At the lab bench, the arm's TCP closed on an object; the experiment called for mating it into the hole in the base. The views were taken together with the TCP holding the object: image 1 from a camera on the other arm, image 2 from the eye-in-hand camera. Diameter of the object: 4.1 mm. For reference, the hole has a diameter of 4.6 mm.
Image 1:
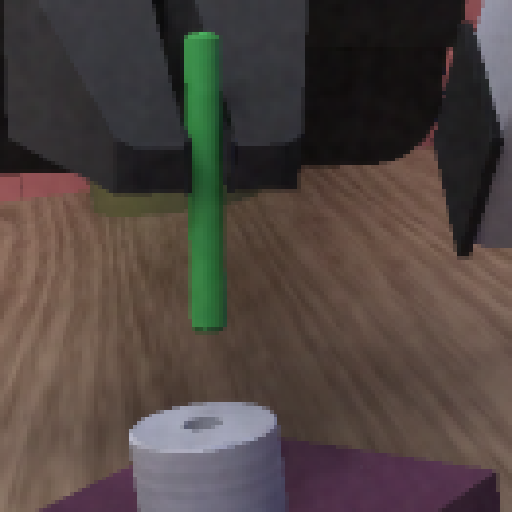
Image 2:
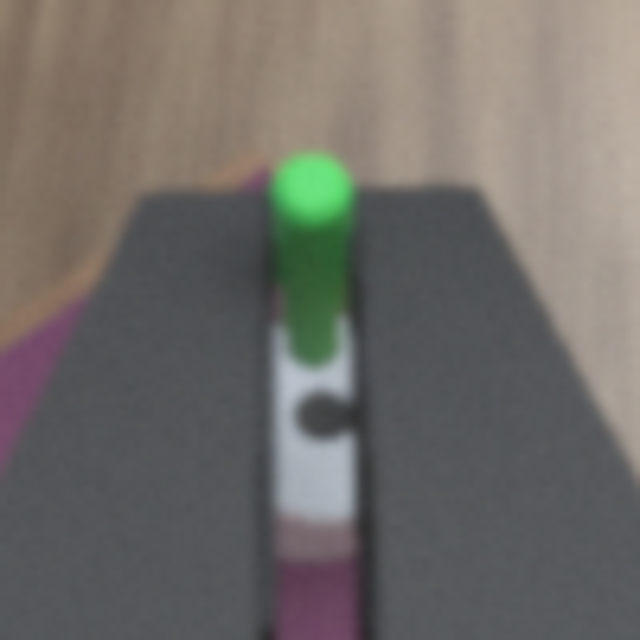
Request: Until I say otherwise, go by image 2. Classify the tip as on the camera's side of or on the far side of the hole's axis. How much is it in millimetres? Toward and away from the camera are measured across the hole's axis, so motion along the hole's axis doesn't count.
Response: far side, 0.7 mm
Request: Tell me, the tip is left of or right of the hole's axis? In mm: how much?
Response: left, 2.2 mm
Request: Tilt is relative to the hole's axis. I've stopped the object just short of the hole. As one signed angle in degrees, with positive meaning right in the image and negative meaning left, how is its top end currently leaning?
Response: -4°
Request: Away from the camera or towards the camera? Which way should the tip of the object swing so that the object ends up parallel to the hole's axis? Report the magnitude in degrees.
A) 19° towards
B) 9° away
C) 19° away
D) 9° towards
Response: D
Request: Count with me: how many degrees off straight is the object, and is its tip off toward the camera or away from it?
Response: 9 degrees, away from the camera.
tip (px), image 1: (209, 331)
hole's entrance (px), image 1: (202, 423)
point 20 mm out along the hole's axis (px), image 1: (181, 252)
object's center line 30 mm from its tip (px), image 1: (202, 62)
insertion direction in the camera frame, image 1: [0.13, 0.98, 0.17]
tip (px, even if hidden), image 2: (313, 345)
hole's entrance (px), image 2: (323, 415)
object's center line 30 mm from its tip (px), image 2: (311, 204)
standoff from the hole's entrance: 11.0 mm
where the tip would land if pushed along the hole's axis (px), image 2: (297, 399)
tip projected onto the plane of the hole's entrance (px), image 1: (220, 424)
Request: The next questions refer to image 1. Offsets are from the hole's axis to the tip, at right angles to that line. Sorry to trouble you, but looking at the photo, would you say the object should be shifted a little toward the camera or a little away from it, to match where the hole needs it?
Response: away
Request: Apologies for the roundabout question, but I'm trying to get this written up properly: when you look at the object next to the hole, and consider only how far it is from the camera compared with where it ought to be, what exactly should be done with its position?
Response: Move it farther from the camera
